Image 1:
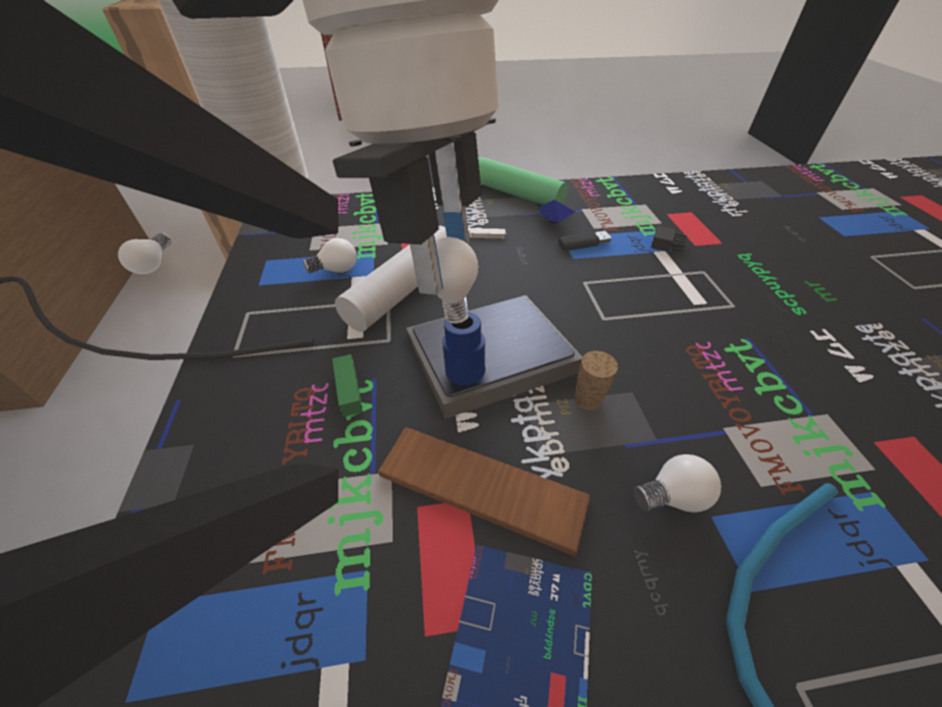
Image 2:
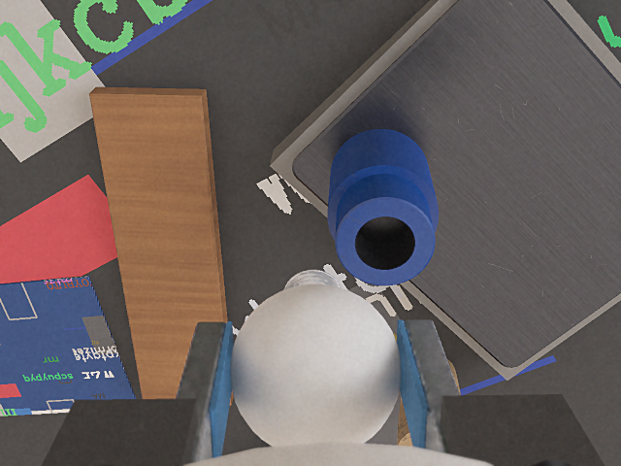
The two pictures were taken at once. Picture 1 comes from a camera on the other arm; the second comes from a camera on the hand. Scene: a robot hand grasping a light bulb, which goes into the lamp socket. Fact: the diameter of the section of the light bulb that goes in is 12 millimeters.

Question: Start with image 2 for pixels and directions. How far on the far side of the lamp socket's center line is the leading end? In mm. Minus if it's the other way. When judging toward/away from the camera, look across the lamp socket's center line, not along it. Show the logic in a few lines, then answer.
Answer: Image 2: leading end at [312, 296], lamp socket at [385, 243]
Image 1: leading end at [456, 317], lamp socket at [462, 322]
Let g be the gap along the axis, d the offset away from image 2's camera, and s the offset to the right in image 2
s ≈ -14.4 mm
In image 2 it looks 9.0 mm out along the axis: 0.46 g + 0.88 d + 0.09 s = 9.0
In image 1 it looks 2.5 mm out along the axis: 0.79 g - 0.26 d + 0.55 s = 2.5
Solving: g = 14.5 mm, d = 4.1 mm
Final answer: 4.1
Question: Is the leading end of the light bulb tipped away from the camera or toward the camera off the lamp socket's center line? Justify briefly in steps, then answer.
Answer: If it were straight, the light bulb would be seen about 31° from end-on
It's seen about 25° from end-on
Its back end leans 31 - 25 = 6° toward the camera, so its leading end points away from the camera
Final answer: away
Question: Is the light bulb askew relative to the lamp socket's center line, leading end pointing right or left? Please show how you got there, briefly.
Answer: Leading end at [312, 296]
30 mm back along its center line: [315, 376]
If it were straight, that would be at [303, 394]
The difference has a component of 12.6 px right
At about 6.35 px/mm, that's 12.6 / 6.35 = 2.0 mm
Its back end leans asin(2.0 / 30) = 4° that way, so its leading end points left
Final answer: left
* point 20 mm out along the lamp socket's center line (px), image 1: [460, 292]
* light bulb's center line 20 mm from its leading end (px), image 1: [451, 281]
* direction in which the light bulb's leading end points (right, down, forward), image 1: [0.11, 0.81, 0.58]
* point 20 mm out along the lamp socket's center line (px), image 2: [389, 293]
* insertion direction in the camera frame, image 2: [0.05, -0.45, 0.89]
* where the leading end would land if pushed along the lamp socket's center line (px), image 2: [316, 260]
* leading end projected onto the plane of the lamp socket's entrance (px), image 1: [458, 339]
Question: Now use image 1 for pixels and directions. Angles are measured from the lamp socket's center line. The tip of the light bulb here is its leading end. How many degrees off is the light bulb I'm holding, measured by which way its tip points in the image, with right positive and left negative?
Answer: 4°
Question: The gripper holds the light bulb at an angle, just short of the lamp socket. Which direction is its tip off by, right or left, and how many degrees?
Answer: Right, 4 degrees
